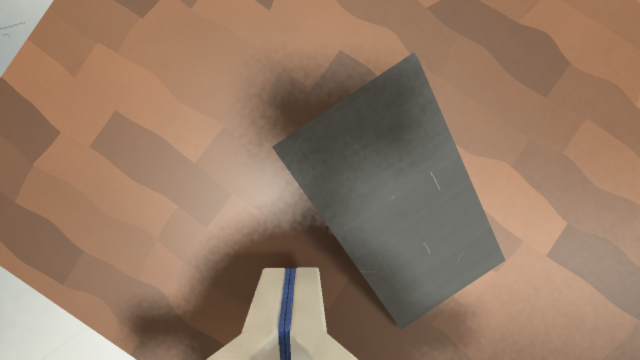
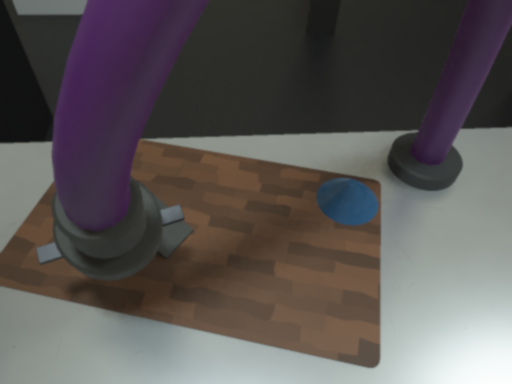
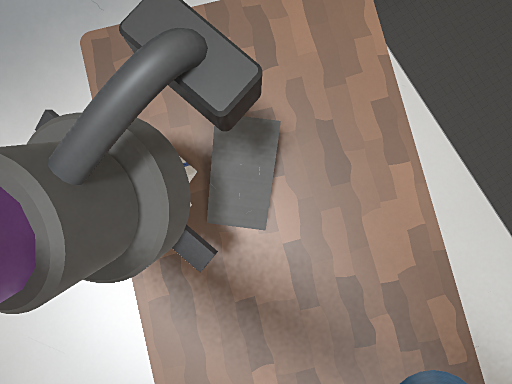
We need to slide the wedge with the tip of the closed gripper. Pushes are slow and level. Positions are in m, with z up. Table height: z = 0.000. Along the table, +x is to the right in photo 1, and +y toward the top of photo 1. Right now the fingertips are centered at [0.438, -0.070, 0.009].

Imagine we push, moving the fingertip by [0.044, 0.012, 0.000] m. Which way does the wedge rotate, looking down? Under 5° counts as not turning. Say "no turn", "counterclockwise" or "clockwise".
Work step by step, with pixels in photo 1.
The push goes from [291, 283] to [421, 248].
In photo 1, it goes mostly right.
The center of mass is at [383, 183].
The push's line passes below the center of mass.
Pushing right, below the center of mass, turns it counterclockwise.
Answer: counterclockwise
